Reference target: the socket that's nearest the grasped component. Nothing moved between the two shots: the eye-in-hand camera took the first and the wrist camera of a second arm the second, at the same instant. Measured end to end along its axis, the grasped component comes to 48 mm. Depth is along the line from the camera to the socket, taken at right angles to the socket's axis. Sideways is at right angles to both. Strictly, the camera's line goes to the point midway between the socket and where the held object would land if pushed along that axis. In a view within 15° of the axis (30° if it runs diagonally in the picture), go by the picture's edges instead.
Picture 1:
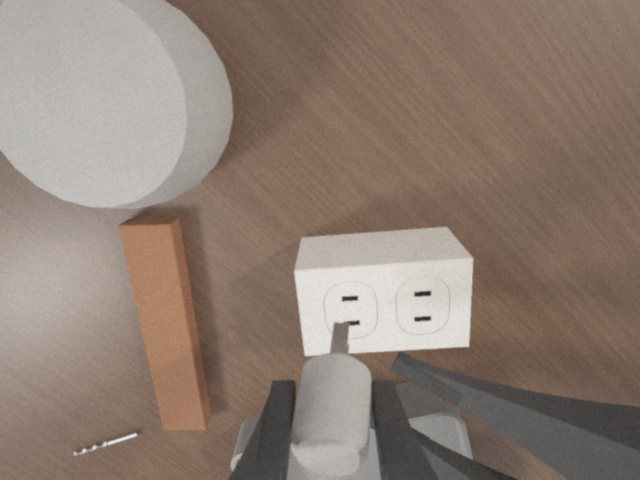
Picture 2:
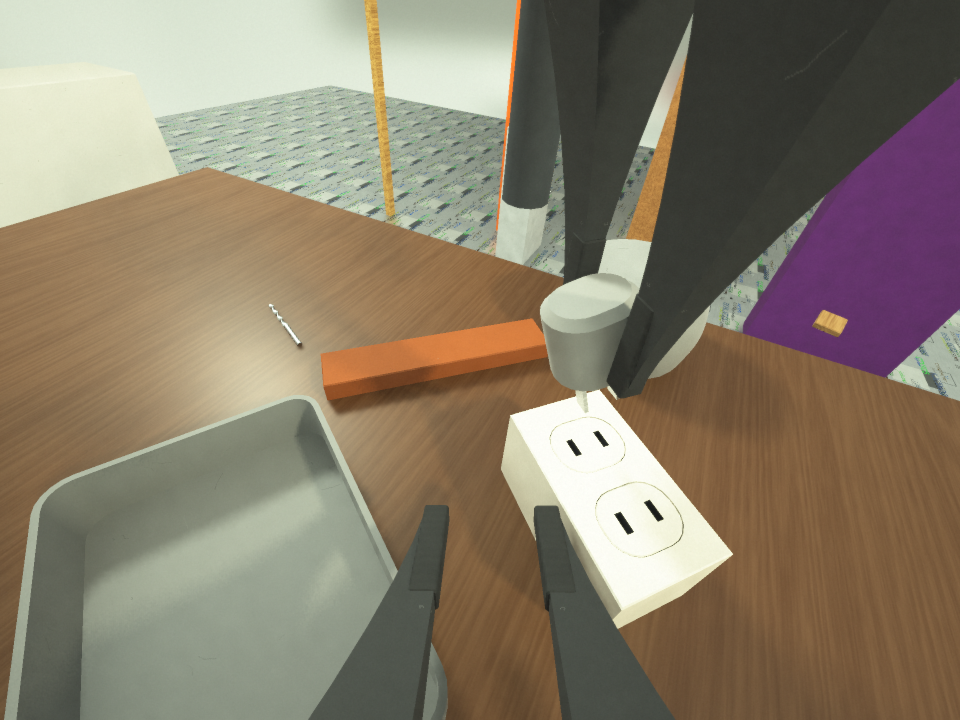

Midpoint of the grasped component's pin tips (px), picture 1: (341, 333)
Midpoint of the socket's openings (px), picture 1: (350, 311)
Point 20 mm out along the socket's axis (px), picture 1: (352, 336)
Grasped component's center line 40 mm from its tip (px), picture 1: (330, 432)
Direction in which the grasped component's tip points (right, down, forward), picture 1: [0.13, -0.60, 0.79]
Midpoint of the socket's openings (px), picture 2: (587, 443)
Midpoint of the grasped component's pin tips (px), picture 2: (598, 400)
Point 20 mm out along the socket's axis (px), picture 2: (601, 410)
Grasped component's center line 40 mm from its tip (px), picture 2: (590, 316)
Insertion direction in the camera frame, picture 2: [-0.06, 0.73, 0.68]
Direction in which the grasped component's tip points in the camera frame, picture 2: [0.25, 0.71, 0.66]
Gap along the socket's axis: 20 mm
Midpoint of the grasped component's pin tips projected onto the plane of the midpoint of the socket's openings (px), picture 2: (585, 433)
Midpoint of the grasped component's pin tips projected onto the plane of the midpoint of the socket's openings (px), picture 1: (341, 308)

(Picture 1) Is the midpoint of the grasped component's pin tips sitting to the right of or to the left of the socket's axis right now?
Left

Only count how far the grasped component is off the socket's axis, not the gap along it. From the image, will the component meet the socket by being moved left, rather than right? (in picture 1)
No

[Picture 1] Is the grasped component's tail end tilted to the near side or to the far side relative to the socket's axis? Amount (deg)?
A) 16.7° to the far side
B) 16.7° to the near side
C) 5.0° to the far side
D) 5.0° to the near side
A

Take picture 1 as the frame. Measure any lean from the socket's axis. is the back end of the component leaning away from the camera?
yes

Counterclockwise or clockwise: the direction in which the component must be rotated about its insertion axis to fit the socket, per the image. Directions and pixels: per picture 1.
counterclockwise

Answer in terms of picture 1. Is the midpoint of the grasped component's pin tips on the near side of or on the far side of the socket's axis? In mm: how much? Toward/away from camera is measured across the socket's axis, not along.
Near side, 2 mm

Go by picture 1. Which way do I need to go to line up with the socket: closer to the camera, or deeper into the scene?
Deeper into the scene.

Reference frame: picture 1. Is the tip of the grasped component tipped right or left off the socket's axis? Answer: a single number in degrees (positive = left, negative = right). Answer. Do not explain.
-6.9

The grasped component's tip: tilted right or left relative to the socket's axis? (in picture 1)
Right
